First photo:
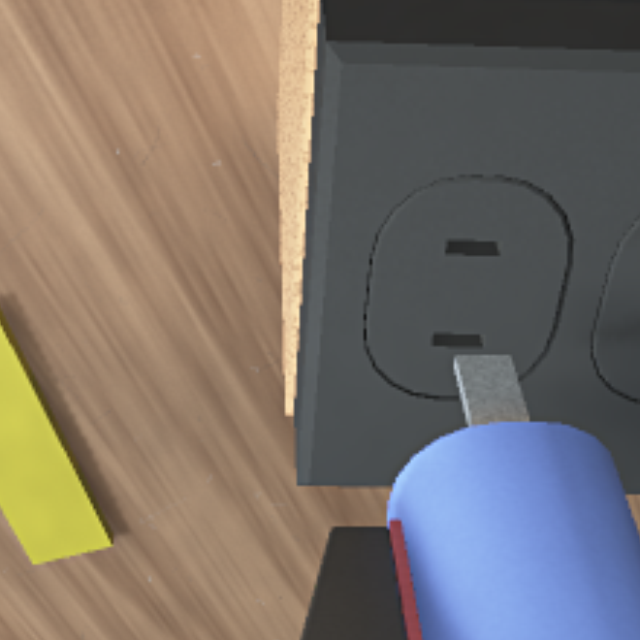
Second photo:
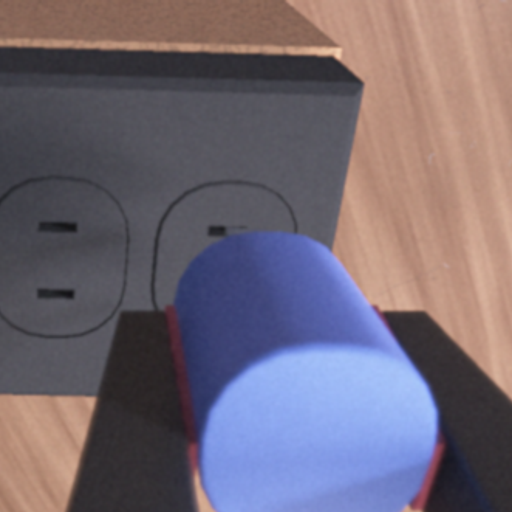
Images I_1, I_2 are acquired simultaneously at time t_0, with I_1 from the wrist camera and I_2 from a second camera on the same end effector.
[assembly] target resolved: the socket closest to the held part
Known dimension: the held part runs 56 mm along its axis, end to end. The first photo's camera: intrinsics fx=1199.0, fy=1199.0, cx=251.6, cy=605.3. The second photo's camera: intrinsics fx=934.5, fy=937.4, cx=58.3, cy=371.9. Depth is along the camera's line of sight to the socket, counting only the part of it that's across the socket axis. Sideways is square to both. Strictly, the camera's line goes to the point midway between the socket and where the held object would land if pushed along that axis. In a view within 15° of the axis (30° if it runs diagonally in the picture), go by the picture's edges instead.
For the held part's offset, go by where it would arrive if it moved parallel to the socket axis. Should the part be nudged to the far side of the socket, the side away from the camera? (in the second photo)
Yes
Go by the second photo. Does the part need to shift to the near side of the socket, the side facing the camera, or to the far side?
far
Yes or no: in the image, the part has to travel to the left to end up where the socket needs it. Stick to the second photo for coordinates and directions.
Yes
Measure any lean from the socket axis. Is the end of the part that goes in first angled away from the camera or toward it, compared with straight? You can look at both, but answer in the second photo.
away
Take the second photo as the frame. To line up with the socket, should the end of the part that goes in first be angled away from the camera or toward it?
toward
